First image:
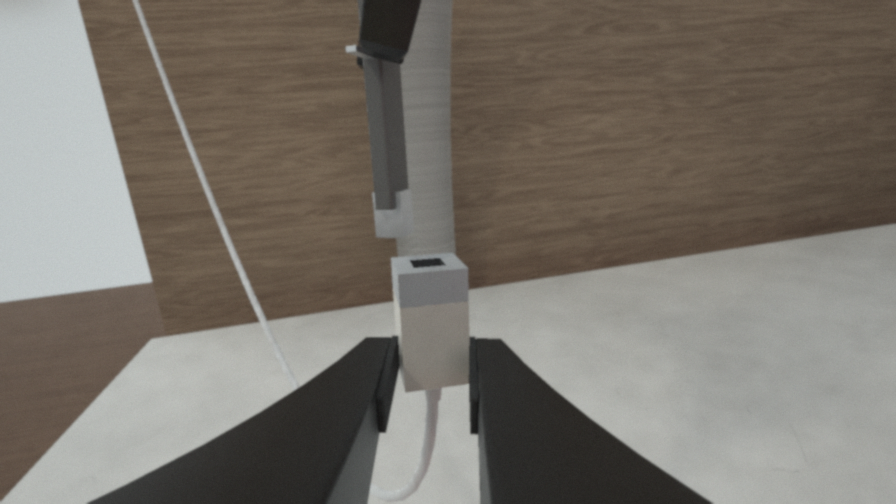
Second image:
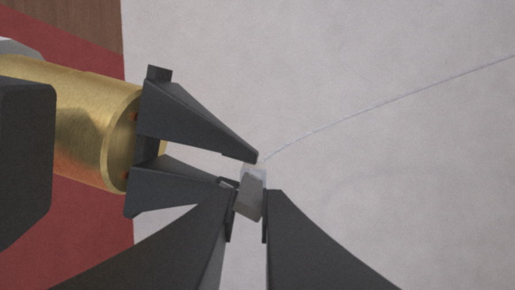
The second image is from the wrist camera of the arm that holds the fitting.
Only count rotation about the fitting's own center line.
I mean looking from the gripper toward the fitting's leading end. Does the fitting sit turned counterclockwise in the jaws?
no
